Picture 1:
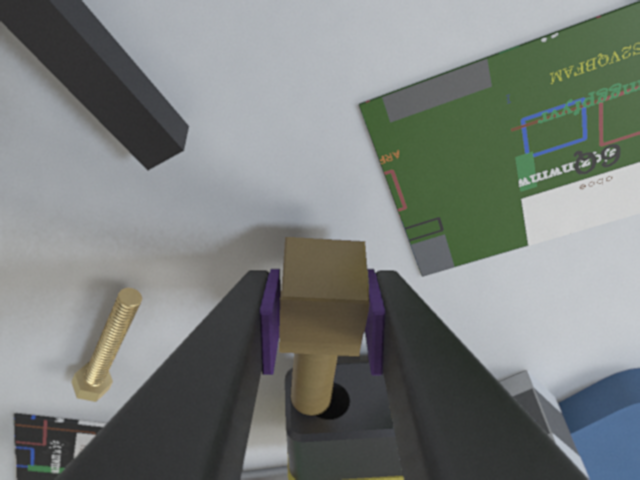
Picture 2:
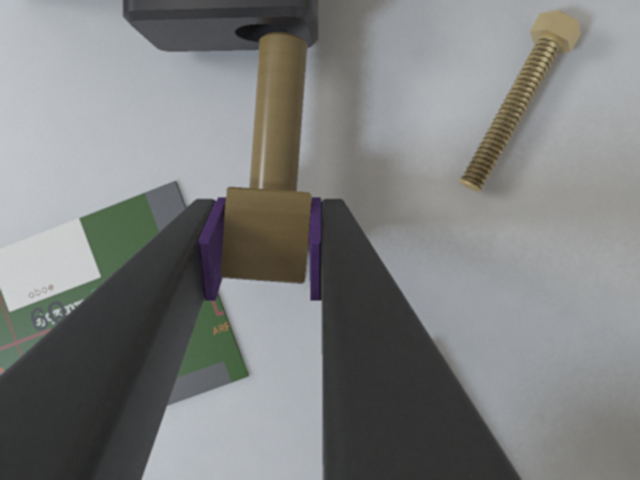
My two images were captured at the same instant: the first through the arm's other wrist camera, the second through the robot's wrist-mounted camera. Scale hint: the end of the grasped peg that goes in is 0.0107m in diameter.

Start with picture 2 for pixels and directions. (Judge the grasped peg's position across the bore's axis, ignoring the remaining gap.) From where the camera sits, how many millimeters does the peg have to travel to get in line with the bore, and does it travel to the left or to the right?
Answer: 5.0 mm, to the left
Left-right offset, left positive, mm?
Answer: -5.0 mm
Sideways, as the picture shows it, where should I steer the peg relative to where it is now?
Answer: Further left
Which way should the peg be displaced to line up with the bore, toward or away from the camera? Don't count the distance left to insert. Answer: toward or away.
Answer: away
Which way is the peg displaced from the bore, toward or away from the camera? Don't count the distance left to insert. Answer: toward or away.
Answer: toward
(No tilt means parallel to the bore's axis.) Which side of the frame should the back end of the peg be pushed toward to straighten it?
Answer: Right
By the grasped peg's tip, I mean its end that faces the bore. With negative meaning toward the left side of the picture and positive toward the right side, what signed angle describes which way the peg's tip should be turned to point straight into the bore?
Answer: -4°
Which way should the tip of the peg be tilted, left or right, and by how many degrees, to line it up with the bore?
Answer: Left, 4 degrees
